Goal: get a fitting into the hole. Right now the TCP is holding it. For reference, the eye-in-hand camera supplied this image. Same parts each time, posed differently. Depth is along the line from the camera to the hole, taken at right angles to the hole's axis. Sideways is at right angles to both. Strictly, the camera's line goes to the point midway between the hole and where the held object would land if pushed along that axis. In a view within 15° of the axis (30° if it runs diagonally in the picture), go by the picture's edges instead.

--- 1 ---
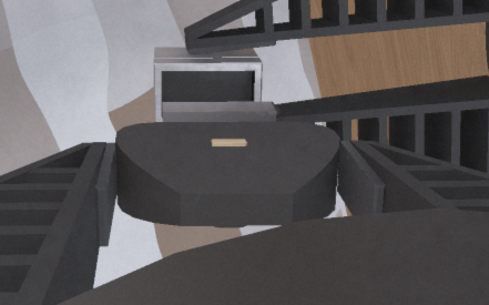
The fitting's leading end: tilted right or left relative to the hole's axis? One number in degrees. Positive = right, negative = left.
0
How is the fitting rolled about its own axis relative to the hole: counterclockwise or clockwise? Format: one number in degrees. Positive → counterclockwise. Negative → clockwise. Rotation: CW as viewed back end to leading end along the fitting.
0
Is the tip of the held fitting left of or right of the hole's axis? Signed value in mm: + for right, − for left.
0
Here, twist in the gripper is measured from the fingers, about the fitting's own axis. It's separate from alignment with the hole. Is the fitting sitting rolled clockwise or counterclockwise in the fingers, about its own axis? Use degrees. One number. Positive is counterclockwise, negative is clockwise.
0
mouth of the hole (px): [207, 94]
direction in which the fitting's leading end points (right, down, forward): [-0.01, -0.29, 0.96]

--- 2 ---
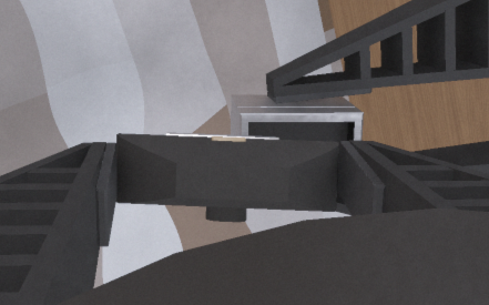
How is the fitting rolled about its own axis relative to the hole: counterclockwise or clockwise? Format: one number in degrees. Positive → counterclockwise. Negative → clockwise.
-2
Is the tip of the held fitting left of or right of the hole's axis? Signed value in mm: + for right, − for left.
-16
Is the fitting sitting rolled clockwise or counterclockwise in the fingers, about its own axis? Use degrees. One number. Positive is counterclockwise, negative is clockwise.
-3
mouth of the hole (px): [300, 148]
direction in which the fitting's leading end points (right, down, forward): [0.02, -0.05, 1.00]
